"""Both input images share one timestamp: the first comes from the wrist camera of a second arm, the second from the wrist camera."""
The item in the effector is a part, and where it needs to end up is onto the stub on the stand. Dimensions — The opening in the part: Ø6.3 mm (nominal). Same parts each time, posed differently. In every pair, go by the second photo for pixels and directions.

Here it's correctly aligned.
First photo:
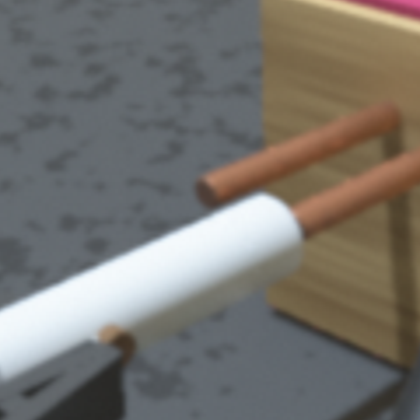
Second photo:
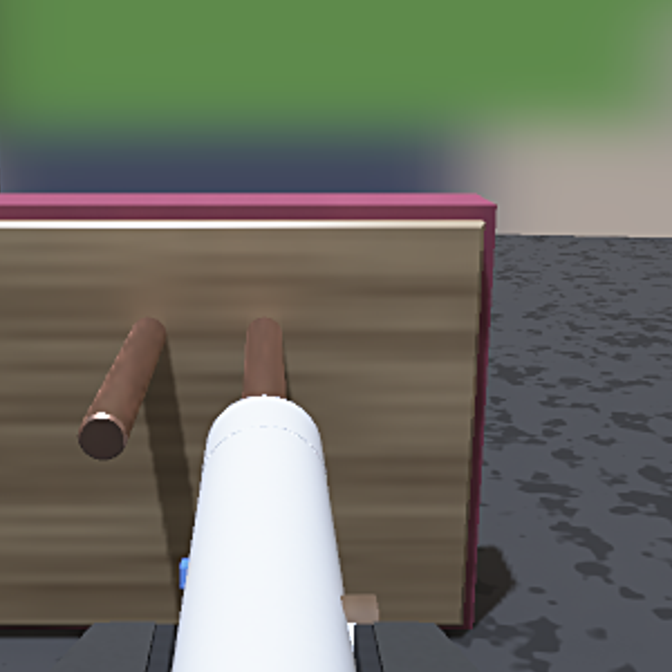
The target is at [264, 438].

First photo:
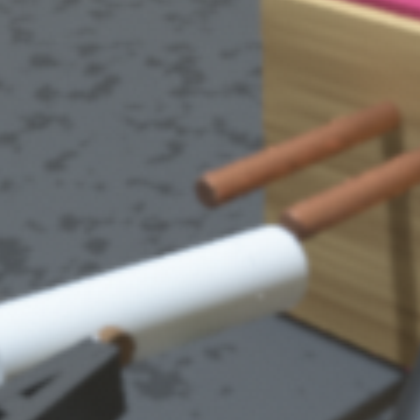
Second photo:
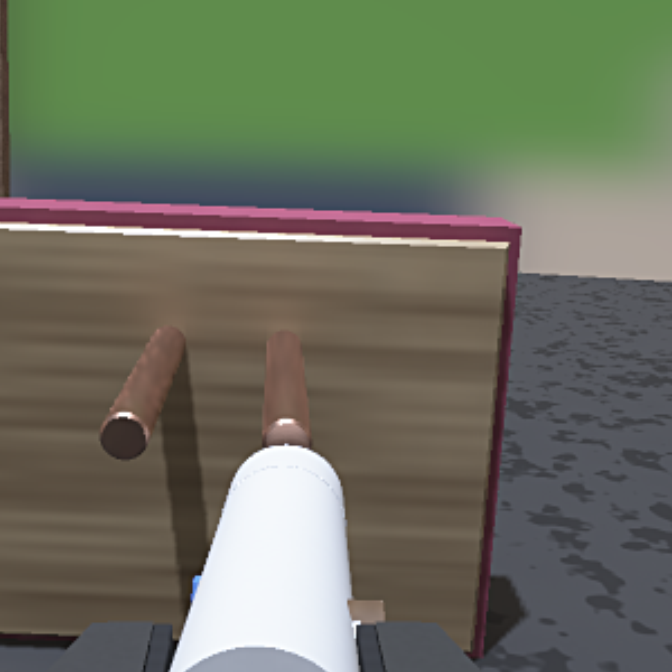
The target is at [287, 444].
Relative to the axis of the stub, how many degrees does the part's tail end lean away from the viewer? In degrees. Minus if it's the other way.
-7
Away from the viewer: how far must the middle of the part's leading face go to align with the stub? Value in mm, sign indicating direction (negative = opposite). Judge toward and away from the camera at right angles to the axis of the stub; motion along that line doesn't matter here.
-6

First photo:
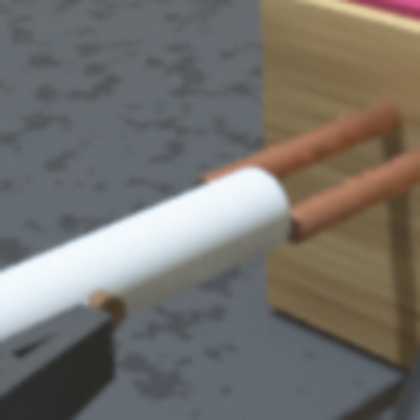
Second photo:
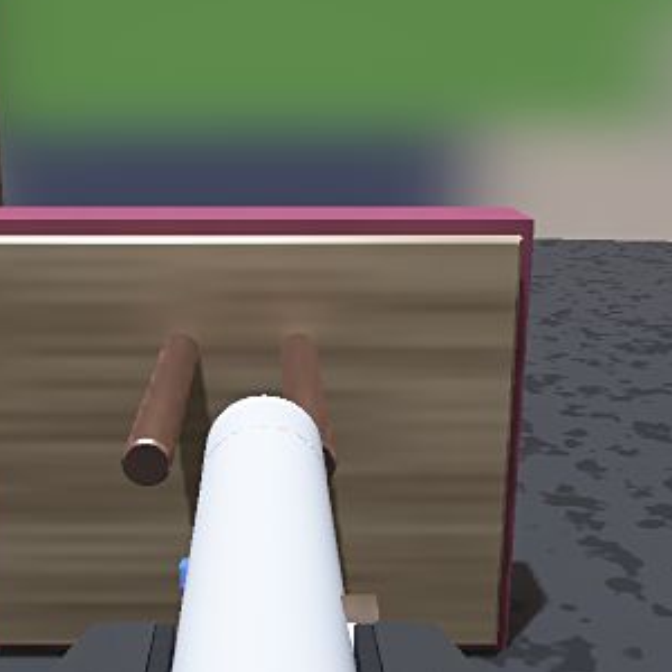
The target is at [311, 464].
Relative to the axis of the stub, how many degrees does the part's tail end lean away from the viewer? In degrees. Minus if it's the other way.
0
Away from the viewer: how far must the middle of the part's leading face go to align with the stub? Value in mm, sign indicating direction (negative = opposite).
2

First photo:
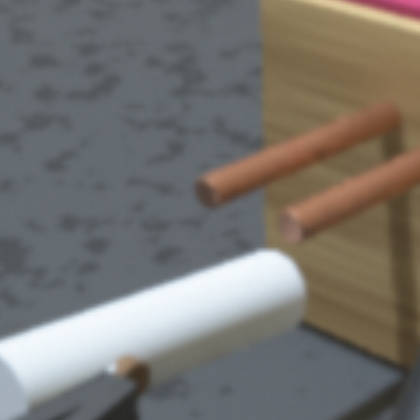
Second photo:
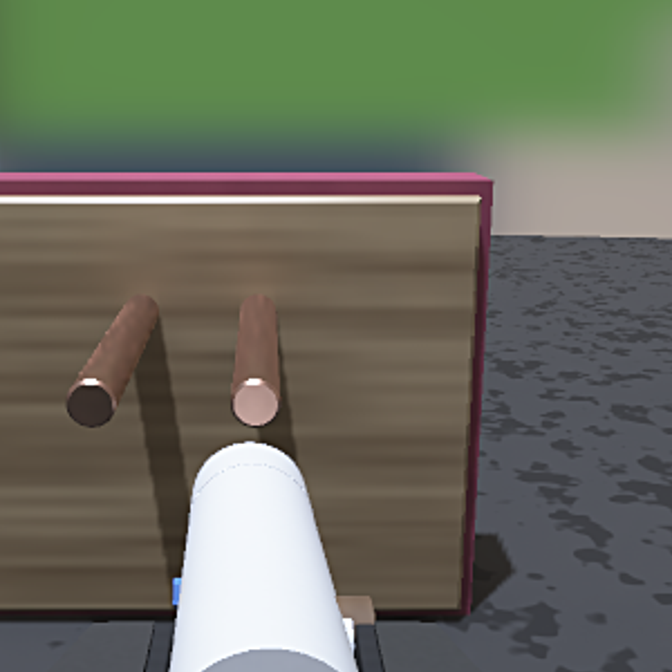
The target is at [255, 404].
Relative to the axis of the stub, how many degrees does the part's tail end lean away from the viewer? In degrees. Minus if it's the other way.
-8
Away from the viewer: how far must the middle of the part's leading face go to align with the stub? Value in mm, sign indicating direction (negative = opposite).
-11

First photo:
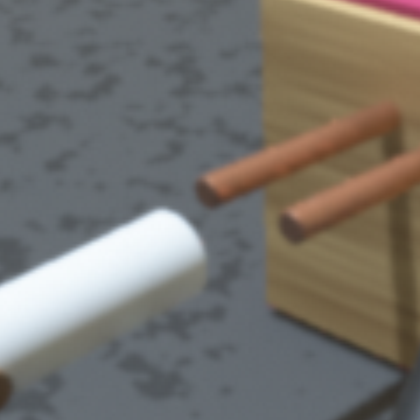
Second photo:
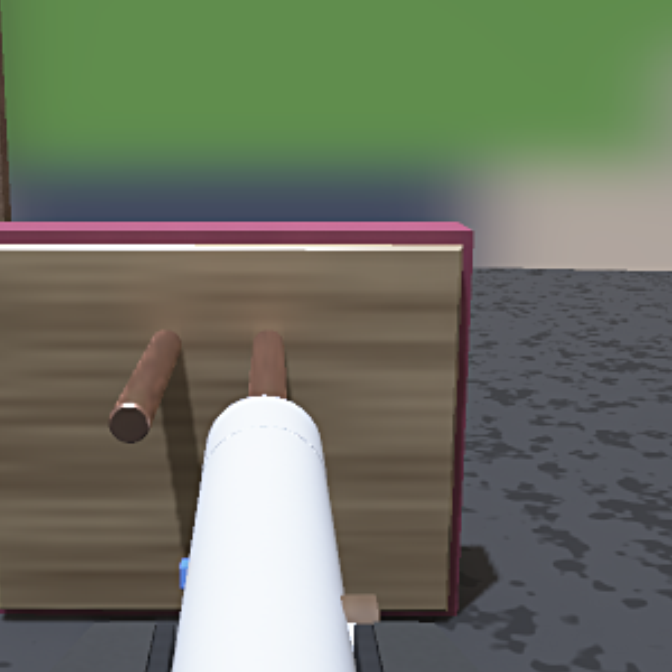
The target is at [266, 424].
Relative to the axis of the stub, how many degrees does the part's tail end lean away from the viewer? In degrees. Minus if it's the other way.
2
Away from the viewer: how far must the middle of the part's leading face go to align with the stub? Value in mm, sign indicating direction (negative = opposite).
5
